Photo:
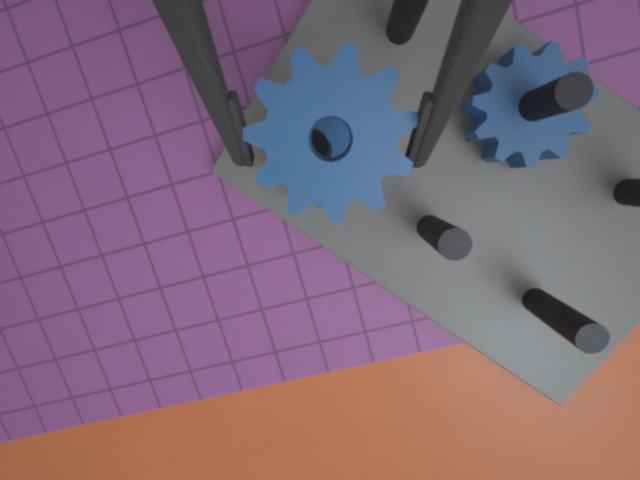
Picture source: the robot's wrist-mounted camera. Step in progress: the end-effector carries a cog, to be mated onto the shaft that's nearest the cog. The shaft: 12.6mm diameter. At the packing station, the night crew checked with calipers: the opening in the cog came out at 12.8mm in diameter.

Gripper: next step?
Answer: Swing the cog's rear end 3 deg to the left and 8 deg toward the top of the picture, pivoting on its leading end. Move the cog 0.0075 m to the left and 0.0019 m toward the bottom of the picture. Then guide it straight on.
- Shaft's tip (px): (311, 146)
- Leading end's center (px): (330, 137)
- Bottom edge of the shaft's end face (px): (311, 163)
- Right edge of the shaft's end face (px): (328, 146)
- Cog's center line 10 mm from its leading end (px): (330, 138)

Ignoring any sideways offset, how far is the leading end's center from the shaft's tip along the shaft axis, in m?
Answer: Can't tell exactly from nearly end-on: about 0.0080 to 0.0220 m. A side view would help.
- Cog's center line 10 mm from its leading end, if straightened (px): (328, 133)
